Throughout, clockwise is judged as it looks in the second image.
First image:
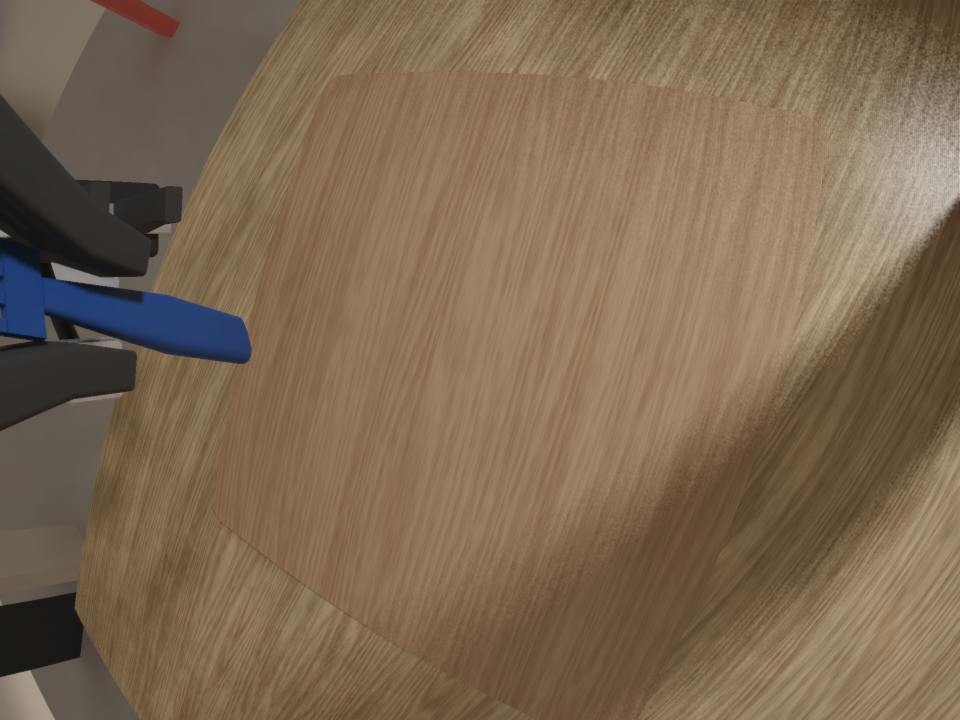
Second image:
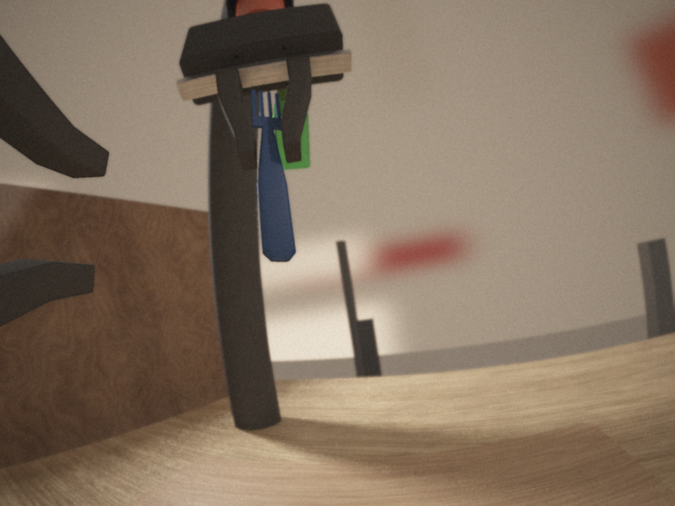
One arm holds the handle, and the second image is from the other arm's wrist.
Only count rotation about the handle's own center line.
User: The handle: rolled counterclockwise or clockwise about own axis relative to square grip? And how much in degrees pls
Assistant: 21.5° clockwise

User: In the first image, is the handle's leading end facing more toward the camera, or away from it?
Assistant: away
